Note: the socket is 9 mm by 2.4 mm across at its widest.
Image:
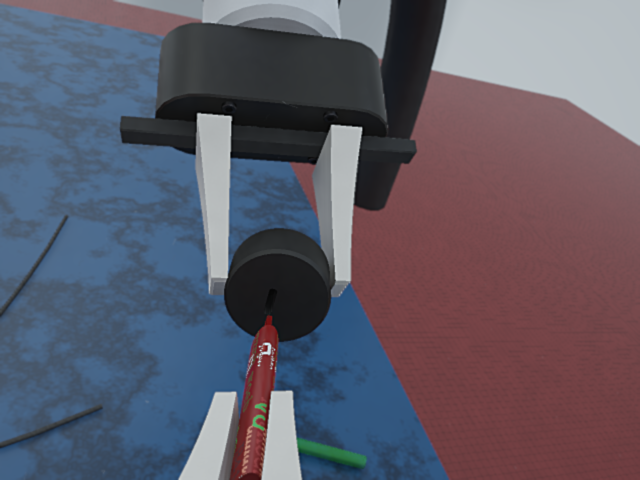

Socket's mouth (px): x=270, y=301
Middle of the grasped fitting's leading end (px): x=266, y=326
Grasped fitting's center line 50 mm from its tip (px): x=250, y=458
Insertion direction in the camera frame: [-0.01, -0.42, 0.91]
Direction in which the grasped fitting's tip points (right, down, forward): [-0.01, -0.42, 0.91]
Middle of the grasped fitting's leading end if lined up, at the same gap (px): x=269, y=311
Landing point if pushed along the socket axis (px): x=268, y=316

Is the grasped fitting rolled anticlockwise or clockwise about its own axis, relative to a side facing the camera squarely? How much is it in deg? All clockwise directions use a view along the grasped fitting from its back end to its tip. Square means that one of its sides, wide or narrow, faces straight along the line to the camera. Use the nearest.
Clockwise, 6°

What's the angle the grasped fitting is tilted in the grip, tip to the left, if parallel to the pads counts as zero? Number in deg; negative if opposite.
0

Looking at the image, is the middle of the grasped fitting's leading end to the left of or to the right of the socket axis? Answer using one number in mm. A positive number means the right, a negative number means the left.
-0.1

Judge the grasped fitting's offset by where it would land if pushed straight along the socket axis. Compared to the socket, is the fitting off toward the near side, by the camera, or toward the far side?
Toward the far side, 5.1 mm.

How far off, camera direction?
5.1 mm too far from the camera.

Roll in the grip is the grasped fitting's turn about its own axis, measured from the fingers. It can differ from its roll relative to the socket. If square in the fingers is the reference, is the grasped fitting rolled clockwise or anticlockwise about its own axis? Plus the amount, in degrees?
Clockwise, 15°
